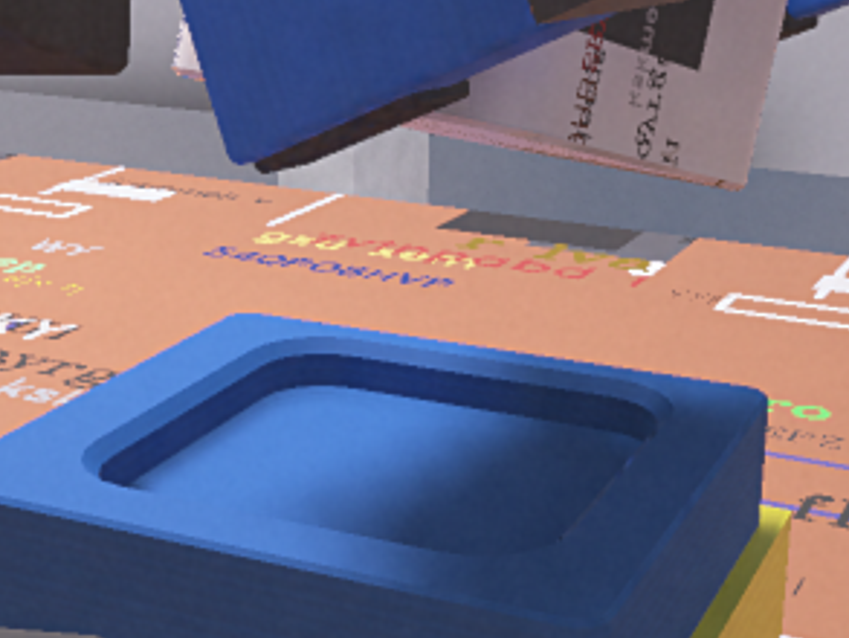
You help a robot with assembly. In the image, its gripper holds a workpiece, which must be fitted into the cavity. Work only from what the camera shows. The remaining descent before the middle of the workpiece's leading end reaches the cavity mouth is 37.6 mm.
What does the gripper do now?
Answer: Swing the workpiece's top 10.9° left and 12.2° to the near side, pivoting on its bottom. Turn it 18.8° counterclockwise, as seen from its top. Shift the workpiece 0.83 cm left and 0.51 cm to the near side. Then push it straight in.

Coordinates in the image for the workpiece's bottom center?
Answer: [459, 133]

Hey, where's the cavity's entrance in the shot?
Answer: [389, 427]

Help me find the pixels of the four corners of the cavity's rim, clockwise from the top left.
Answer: [66, 467], [293, 334], [675, 392], [526, 560]

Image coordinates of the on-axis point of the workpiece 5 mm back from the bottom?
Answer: [467, 93]

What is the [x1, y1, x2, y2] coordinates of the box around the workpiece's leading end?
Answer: [152, 69, 760, 195]

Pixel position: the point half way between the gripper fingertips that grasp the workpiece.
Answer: [454, 25]

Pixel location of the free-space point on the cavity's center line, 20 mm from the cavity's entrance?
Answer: [391, 278]

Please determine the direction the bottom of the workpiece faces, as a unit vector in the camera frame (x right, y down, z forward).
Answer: [-0.20, 0.98, 0.08]

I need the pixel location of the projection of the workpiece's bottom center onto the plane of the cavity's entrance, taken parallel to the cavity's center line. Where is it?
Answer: [453, 415]

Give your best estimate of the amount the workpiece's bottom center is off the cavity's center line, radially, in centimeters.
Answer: 0.97
